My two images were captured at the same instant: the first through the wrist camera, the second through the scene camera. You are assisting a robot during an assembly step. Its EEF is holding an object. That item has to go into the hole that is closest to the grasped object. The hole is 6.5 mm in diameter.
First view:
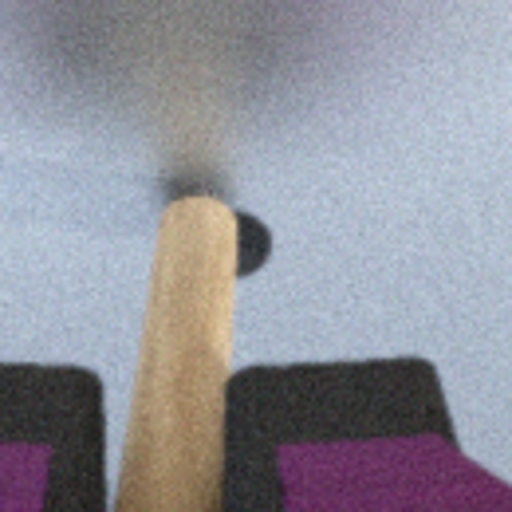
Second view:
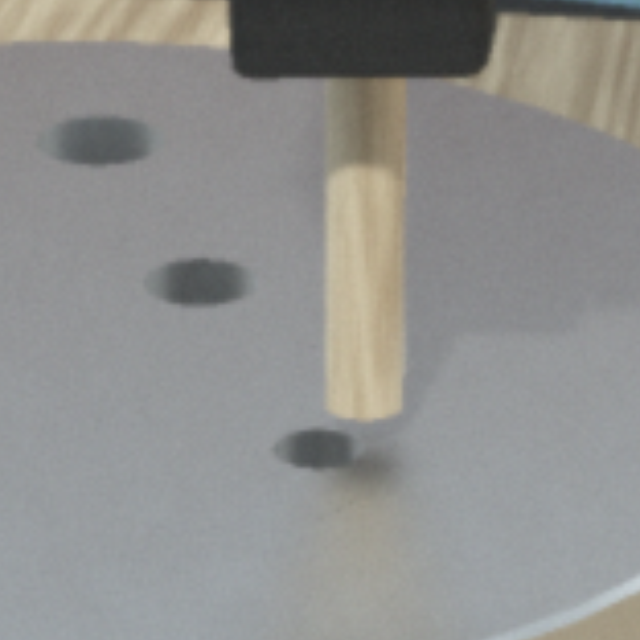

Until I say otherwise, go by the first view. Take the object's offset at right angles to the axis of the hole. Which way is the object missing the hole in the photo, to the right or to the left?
It's missing it to the left.
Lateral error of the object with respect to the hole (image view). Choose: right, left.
Left
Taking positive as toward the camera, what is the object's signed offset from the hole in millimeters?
+3.2 mm
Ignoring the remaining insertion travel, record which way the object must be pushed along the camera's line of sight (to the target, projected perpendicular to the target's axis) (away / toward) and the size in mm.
Away, 3.2 mm
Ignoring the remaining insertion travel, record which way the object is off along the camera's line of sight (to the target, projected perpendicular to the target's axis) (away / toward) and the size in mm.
Toward, 3.2 mm
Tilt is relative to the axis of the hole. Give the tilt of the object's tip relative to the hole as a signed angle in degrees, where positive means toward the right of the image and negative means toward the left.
+4°
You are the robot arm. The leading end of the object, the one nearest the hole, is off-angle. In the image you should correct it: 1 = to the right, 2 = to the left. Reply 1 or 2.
2
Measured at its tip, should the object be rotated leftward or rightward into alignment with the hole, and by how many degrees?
Leftward, 4°
